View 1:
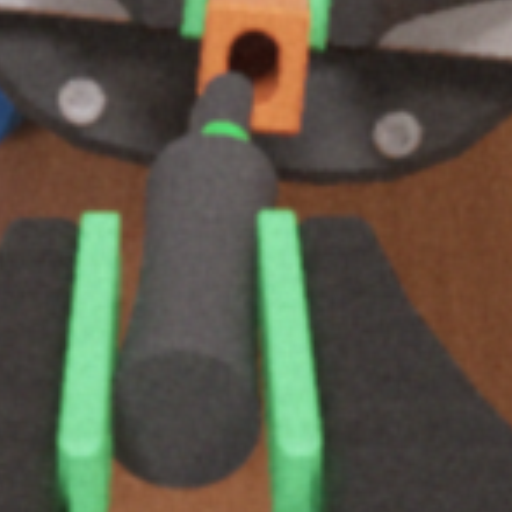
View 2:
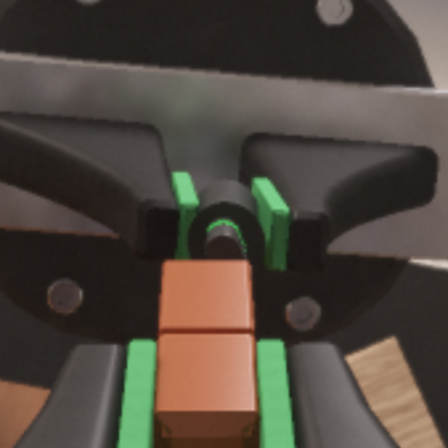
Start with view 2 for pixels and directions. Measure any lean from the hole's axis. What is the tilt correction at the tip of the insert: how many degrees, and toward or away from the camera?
16° away from the camera
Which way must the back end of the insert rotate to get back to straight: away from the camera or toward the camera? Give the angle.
Toward the camera, 16°
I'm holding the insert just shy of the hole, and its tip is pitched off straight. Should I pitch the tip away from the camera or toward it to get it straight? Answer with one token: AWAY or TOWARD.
AWAY
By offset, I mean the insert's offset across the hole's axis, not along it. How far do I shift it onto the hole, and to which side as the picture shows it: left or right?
1.7 mm to the left
